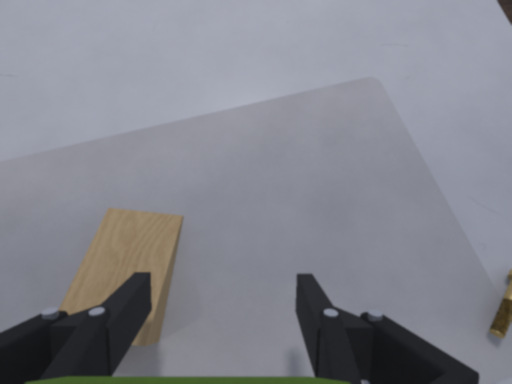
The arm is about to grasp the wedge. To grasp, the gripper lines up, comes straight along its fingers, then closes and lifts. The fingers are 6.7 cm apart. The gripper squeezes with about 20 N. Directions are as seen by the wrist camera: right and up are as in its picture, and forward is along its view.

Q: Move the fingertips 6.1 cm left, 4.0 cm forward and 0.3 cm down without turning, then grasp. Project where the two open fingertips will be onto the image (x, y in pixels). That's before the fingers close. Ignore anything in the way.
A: [70, 275] and [184, 276]

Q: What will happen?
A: It's held firmly, and lifts cleanly.
